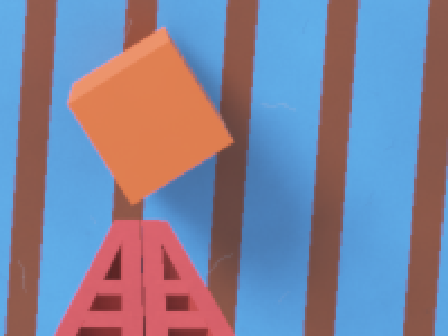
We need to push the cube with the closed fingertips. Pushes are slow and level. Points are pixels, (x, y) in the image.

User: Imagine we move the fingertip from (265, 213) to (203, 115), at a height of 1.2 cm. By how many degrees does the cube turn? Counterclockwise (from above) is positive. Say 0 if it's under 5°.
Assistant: 19
